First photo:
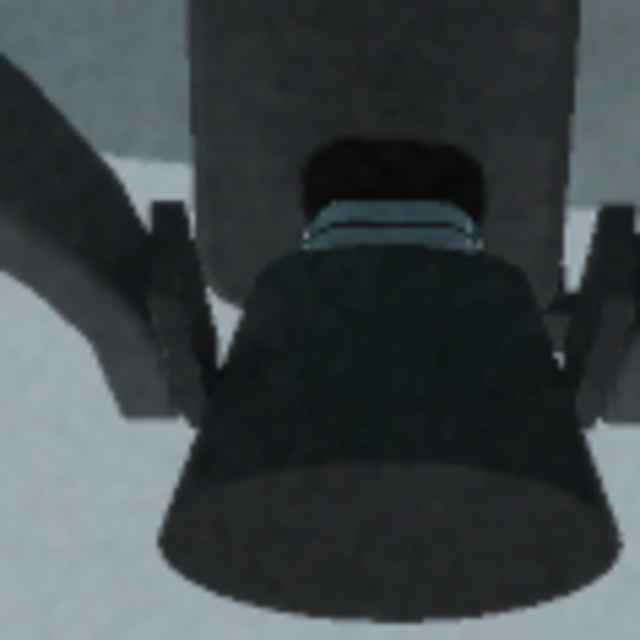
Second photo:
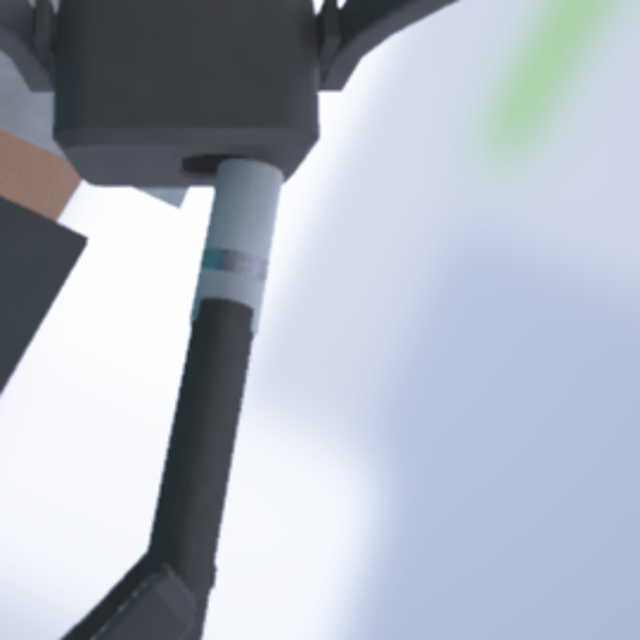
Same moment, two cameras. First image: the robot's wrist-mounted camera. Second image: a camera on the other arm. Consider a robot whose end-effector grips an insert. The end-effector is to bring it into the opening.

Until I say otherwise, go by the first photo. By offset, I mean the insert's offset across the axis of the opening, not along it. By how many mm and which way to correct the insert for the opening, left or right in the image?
1.6 mm left

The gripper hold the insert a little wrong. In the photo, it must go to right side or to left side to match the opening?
Left side

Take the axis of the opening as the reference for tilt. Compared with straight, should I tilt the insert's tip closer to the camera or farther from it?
Closer to the camera.

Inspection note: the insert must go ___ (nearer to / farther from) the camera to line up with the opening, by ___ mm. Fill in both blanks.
Nearer to, 5.6 mm

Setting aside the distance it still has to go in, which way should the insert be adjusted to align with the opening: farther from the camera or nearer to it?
Nearer

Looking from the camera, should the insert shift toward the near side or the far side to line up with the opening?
Near side

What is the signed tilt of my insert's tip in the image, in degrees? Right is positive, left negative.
-2.5°

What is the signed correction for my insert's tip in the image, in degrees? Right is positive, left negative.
2.5°

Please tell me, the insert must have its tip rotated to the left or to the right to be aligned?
To the right.
